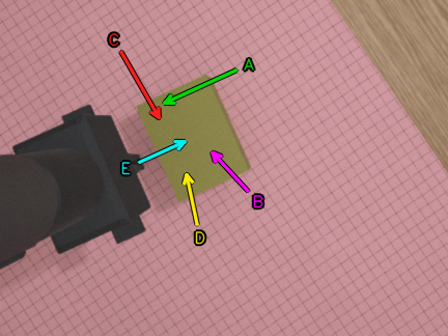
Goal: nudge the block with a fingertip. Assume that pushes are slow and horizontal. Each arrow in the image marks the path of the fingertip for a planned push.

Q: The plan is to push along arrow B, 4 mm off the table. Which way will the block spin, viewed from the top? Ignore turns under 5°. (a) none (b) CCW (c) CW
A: a
